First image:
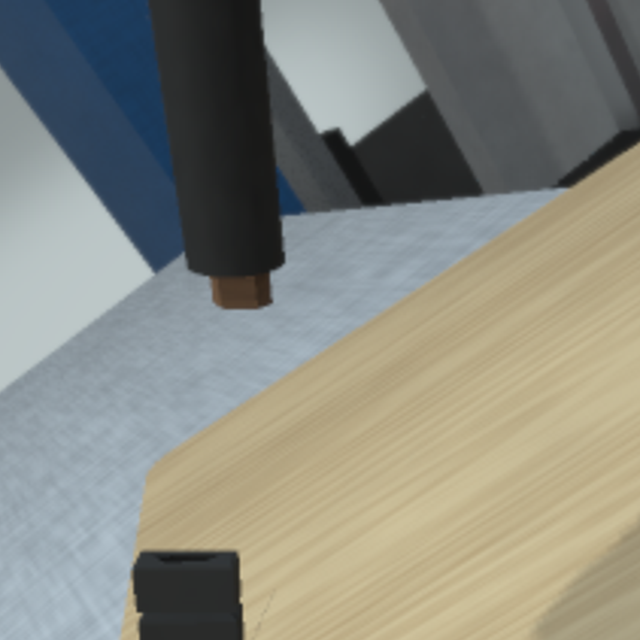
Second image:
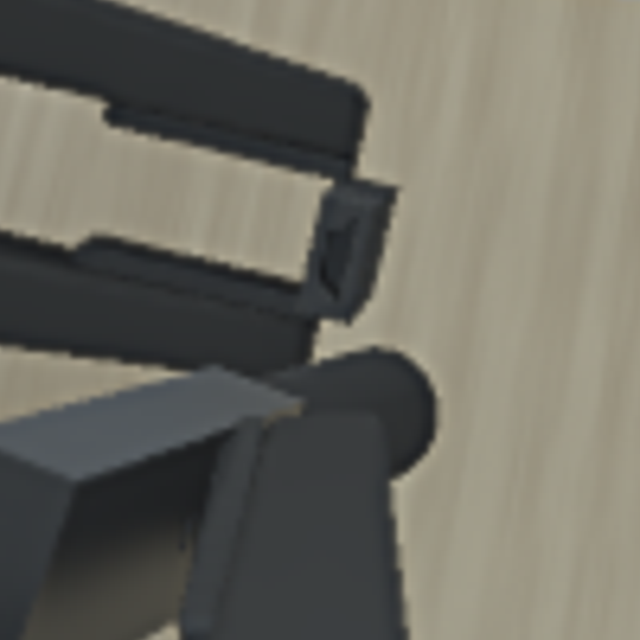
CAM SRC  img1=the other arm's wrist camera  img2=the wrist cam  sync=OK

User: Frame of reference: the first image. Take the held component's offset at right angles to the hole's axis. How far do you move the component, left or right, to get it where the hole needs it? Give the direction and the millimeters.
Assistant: 9 mm left
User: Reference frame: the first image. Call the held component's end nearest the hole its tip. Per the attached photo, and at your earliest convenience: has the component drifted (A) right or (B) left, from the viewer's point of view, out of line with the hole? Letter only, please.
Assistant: A
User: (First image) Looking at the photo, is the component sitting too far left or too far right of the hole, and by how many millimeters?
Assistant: Too far right, 9 mm
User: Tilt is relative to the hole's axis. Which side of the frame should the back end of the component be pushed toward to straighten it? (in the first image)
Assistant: Right
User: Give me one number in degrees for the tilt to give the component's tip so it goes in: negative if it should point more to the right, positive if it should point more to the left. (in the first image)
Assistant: +3°
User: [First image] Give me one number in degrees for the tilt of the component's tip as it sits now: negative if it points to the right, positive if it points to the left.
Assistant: -3°
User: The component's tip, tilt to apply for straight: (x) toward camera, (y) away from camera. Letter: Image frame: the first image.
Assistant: x
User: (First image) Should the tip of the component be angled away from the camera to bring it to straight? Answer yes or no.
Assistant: no
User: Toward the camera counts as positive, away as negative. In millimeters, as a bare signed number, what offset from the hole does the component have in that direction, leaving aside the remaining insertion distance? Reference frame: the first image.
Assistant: -9
